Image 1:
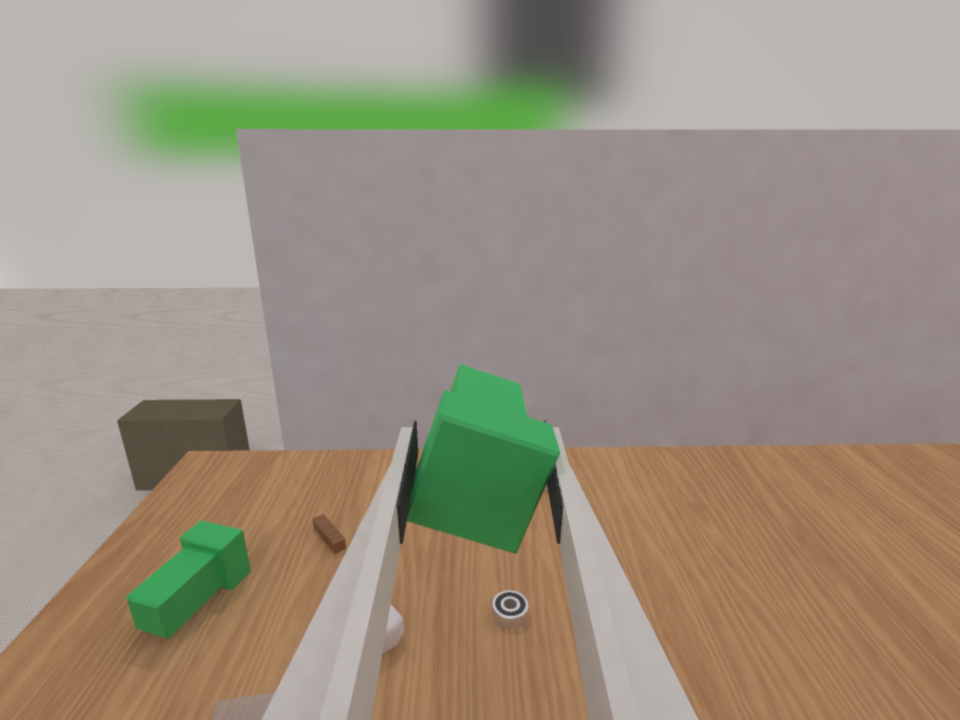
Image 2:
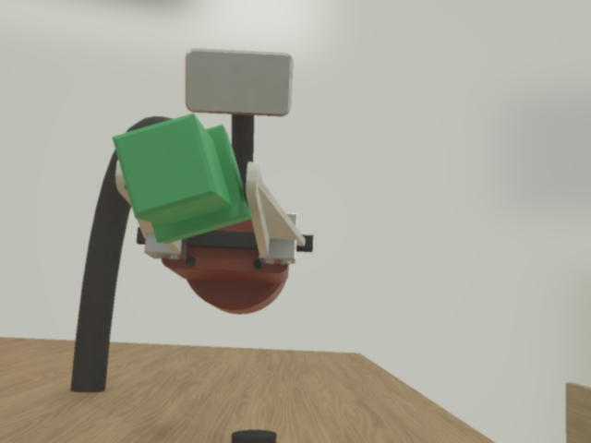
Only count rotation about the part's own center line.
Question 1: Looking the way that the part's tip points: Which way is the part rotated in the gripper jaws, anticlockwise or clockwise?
clockwise

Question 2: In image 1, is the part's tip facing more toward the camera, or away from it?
away
